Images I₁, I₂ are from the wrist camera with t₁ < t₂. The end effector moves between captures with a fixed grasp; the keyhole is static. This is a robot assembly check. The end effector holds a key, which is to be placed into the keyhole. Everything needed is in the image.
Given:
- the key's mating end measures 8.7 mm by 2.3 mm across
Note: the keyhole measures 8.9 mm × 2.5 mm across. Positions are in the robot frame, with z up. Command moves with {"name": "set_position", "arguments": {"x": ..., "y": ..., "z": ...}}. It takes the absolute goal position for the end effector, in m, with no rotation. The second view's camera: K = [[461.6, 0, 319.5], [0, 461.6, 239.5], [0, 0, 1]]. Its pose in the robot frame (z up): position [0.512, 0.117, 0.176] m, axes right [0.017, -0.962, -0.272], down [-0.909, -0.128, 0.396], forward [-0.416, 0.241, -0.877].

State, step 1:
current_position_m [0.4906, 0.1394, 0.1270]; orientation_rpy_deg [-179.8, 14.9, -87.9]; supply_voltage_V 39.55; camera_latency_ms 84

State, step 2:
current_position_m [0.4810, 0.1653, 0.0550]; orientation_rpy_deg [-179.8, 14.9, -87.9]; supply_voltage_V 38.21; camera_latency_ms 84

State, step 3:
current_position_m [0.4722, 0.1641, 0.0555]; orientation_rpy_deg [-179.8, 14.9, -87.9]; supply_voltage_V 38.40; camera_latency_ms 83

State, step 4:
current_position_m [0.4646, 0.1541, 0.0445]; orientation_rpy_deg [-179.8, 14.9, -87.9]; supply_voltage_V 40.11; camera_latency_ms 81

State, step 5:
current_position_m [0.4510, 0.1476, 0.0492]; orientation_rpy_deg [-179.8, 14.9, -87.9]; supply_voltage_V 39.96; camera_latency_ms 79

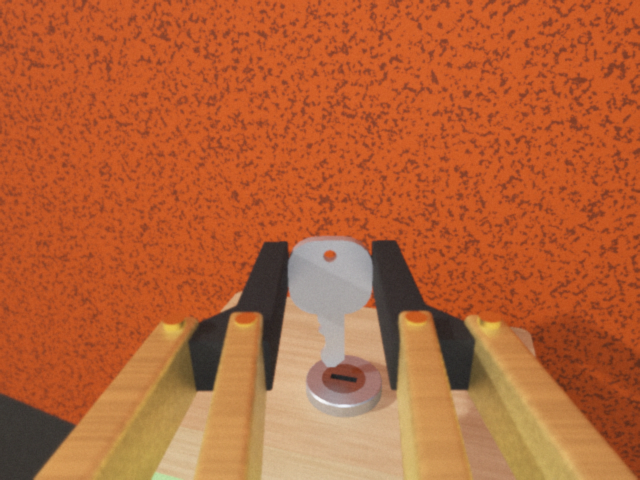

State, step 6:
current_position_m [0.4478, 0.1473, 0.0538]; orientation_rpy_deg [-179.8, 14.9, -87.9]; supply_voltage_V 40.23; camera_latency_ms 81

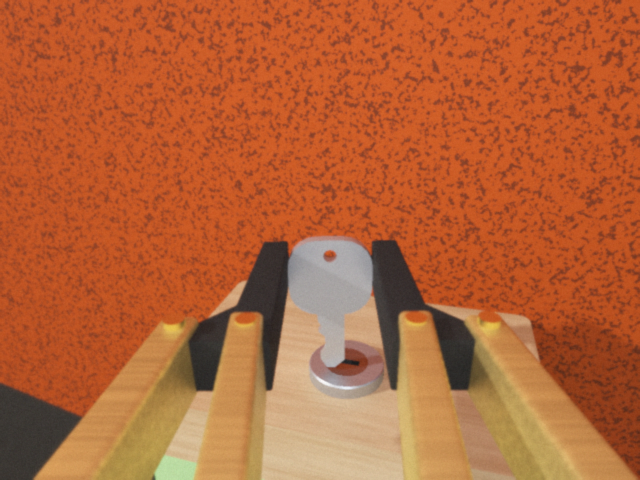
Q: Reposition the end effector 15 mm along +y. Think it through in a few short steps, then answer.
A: Now at [0.4478, 0.1473, 0.0538]
Move by [0.0000, 0.0150, 0.0000]
x: 0.4478 + 0.0000 = 0.4478
y: 0.1473 + 0.0150 = 0.1623
z: 0.0538 + 0.0000 = 0.0538
Answer: {"name": "set_position", "arguments": {"x": 0.4478, "y": 0.1623, "z": 0.0538}}
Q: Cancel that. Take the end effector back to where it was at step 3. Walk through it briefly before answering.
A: Now at [0.4478, 0.1473, 0.0538]
Move by [0.0244, 0.0168, 0.0017]
x: 0.4478 + 0.0244 = 0.4722
y: 0.1473 + 0.0168 = 0.1641
z: 0.0538 + 0.0017 = 0.0555
Answer: {"name": "set_position", "arguments": {"x": 0.4722, "y": 0.1641, "z": 0.0555}}
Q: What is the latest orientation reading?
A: [-179.8, 14.9, -87.9]
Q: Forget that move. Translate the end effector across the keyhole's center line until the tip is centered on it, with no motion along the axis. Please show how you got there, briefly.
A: Now at [0.4478, 0.1473, 0.0538]
Move by [0.0001, -0.0041, -0.0052]
x: 0.4478 + 0.0001 = 0.4479
y: 0.1473 - 0.0041 = 0.1432
z: 0.0538 - 0.0052 = 0.0486
Answer: {"name": "set_position", "arguments": {"x": 0.4479, "y": 0.1432, "z": 0.0486}}
